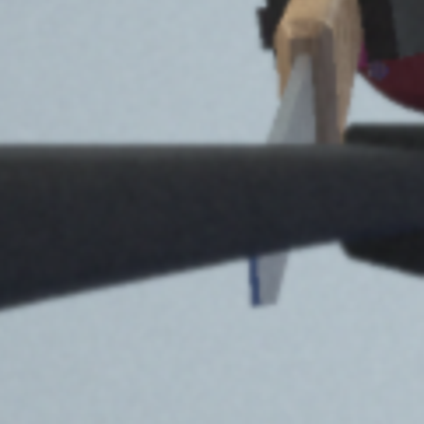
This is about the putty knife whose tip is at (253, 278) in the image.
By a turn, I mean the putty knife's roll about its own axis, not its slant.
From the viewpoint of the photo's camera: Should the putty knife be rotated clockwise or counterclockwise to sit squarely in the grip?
counterclockwise
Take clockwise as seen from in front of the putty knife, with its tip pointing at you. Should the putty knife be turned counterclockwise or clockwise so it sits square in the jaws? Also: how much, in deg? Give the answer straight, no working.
8° counterclockwise
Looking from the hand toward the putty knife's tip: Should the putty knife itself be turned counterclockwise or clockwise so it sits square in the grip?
clockwise
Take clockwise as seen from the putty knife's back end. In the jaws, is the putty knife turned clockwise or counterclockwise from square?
counterclockwise
